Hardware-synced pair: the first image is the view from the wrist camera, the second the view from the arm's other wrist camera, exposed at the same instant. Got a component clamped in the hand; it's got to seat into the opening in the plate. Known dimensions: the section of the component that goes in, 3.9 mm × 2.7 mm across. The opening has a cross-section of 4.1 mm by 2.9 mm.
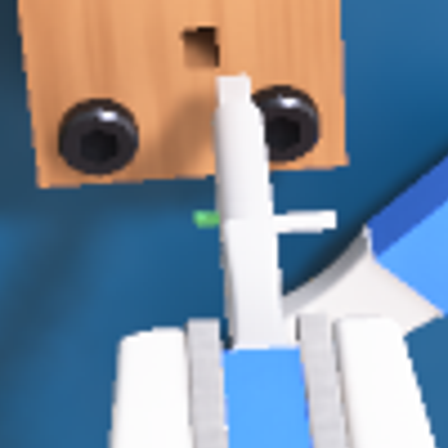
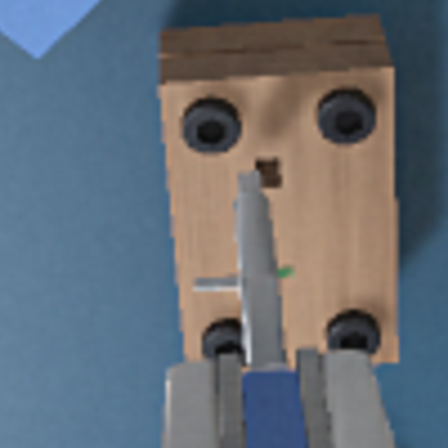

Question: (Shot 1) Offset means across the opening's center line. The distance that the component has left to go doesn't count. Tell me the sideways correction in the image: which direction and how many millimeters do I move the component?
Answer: Left, 2.3 mm

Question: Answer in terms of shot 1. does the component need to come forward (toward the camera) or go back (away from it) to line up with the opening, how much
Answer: forward, 1.7 mm

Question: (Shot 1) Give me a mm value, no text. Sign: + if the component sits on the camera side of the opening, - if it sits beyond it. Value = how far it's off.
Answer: -1.7
